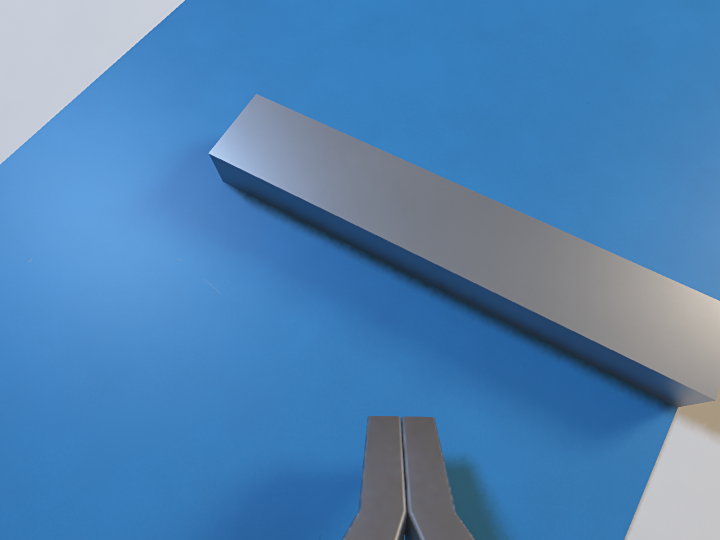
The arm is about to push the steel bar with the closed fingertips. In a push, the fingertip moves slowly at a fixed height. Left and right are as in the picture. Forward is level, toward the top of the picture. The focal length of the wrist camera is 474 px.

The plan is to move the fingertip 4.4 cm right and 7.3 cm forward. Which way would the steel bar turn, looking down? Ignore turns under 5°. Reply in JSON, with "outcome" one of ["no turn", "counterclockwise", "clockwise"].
{"outcome": "counterclockwise"}

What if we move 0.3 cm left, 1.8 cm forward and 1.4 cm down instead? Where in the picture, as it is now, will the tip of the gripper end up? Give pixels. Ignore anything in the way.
(387, 377)

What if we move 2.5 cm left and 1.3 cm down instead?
(320, 434)

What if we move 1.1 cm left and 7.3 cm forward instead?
(363, 214)
